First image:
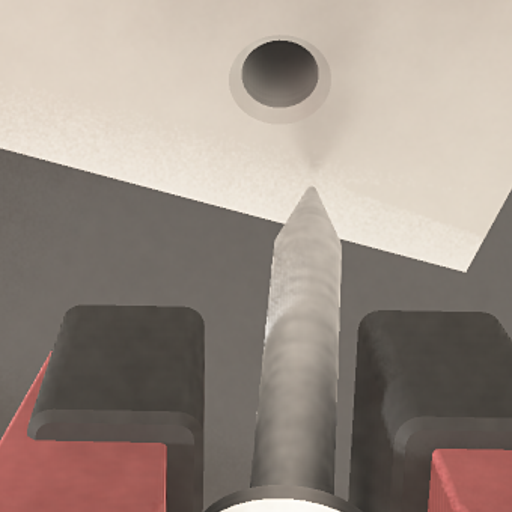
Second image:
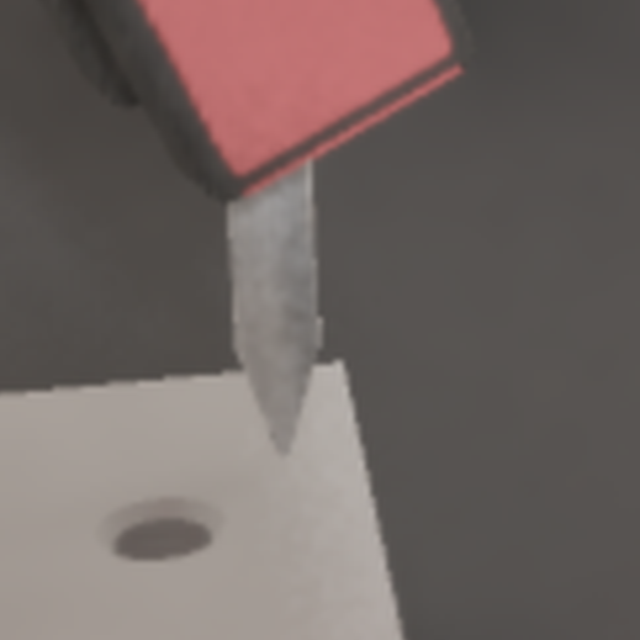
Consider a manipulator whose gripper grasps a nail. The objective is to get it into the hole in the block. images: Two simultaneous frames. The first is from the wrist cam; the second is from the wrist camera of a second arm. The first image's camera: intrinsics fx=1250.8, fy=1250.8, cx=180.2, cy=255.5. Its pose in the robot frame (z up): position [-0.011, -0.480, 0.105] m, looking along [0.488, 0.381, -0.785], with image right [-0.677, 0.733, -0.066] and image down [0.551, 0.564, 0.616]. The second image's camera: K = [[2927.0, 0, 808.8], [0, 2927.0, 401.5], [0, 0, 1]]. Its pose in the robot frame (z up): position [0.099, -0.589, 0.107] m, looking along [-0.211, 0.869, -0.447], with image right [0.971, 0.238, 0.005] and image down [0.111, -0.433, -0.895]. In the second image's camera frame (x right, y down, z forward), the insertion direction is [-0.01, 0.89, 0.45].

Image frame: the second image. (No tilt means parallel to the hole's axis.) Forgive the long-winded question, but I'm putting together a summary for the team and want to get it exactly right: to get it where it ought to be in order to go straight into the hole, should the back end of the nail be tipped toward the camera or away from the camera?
Away
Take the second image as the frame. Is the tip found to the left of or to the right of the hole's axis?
Right
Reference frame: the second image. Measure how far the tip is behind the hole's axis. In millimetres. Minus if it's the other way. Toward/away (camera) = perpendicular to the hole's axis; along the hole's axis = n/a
+5.4
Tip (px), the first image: (311, 189)
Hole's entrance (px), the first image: (279, 80)
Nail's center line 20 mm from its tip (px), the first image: (300, 359)
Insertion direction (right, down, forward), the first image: [0.07, -0.62, 0.79]
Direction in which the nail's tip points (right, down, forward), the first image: [0.12, -0.62, 0.77]
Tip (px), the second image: (283, 453)
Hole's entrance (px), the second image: (161, 528)
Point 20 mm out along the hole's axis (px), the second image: (129, 228)
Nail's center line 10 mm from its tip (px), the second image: (276, 312)
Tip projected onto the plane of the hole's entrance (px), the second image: (285, 475)
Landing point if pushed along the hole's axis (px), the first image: (311, 178)
